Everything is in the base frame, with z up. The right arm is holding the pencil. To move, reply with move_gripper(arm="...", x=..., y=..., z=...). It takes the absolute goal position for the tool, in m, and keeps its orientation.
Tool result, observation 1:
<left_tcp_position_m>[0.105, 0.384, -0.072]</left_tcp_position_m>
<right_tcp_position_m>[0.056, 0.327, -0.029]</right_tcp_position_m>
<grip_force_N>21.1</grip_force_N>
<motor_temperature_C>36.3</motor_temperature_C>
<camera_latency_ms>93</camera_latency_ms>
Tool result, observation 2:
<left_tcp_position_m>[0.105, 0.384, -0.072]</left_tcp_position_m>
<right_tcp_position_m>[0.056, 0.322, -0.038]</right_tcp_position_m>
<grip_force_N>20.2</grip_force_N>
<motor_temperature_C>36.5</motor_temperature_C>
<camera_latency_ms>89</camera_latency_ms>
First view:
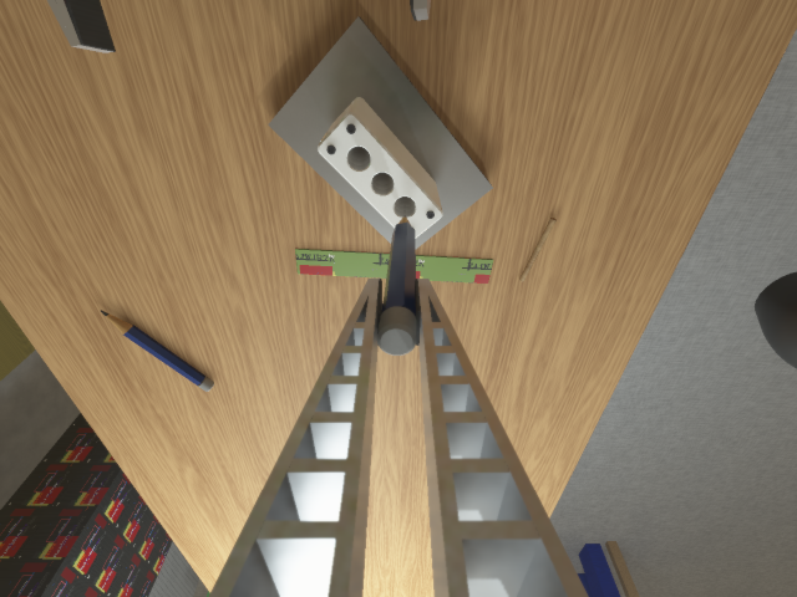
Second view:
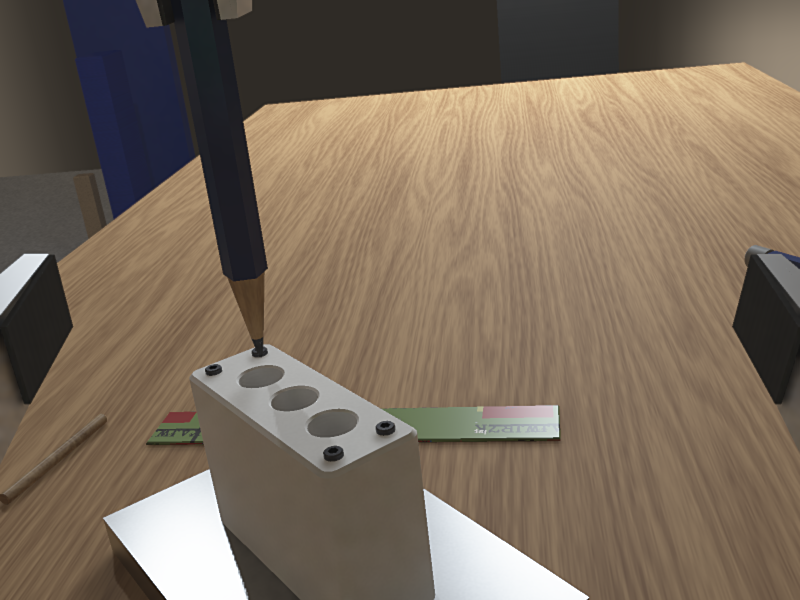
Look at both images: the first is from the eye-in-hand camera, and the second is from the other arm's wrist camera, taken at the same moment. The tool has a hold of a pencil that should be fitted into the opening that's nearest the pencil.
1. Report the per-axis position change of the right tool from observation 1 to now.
[0.000, -0.005, -0.009]
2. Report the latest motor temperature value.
36.5 C
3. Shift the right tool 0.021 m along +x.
move_gripper(arm="right", x=0.077, y=0.322, z=-0.038)
